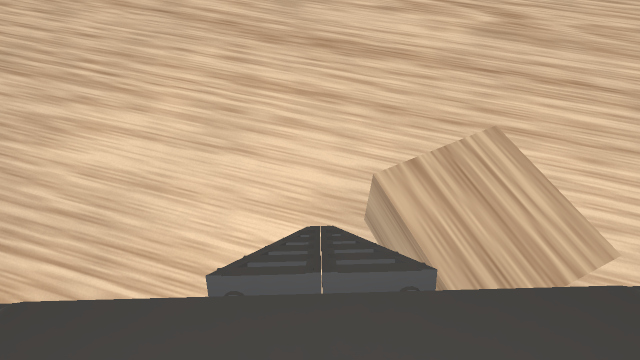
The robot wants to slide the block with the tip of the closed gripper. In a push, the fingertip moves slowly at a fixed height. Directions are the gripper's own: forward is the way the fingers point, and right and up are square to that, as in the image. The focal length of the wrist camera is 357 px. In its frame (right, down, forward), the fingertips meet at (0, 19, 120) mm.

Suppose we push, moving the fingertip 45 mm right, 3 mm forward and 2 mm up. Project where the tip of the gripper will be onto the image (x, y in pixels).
(453, 223)

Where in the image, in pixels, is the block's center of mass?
(469, 234)

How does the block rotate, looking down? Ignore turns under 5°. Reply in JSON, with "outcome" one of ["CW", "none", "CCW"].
{"outcome": "none"}
